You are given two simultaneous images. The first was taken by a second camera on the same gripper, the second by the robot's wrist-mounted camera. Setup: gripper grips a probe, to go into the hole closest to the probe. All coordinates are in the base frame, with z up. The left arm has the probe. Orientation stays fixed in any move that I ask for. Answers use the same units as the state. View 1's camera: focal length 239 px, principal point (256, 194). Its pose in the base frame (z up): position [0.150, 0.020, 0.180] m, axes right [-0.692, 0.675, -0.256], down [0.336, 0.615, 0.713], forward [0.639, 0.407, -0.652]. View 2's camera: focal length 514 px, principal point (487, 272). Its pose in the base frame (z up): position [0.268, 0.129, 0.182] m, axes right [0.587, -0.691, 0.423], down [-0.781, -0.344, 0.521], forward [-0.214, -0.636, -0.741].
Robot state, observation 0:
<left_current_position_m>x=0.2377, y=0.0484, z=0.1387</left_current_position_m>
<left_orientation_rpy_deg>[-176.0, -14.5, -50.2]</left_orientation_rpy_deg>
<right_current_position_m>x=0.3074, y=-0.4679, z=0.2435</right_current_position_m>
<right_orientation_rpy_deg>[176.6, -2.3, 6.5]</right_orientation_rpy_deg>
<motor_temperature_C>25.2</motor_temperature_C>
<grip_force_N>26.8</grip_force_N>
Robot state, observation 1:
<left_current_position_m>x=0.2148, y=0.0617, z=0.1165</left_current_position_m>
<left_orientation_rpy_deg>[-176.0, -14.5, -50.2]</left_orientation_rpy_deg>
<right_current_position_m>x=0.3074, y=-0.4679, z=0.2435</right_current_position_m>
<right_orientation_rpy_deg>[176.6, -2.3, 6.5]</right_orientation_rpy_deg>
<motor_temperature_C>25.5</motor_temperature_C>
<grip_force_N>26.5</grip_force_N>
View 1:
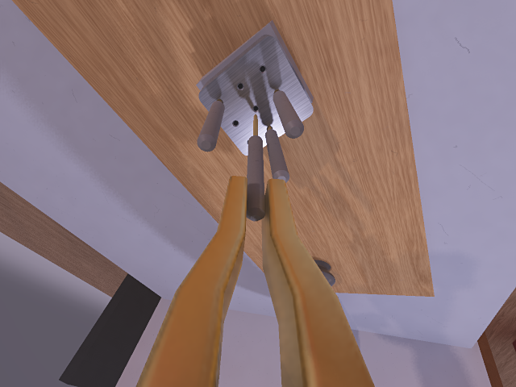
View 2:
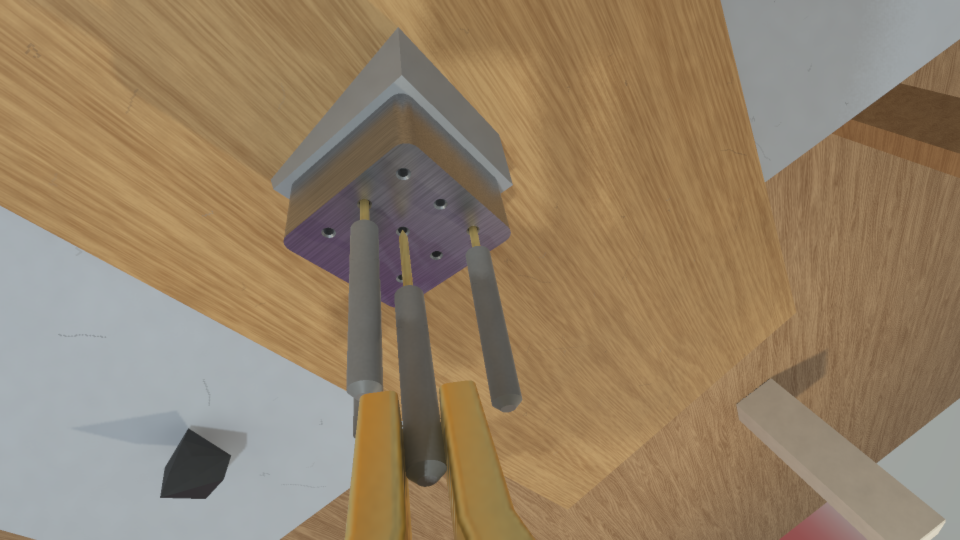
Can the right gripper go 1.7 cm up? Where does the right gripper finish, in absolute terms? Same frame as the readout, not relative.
x=0.3074, y=-0.4679, z=0.2605
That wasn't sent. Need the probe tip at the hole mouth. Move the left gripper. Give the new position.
x=0.2138, y=0.0599, z=0.1139
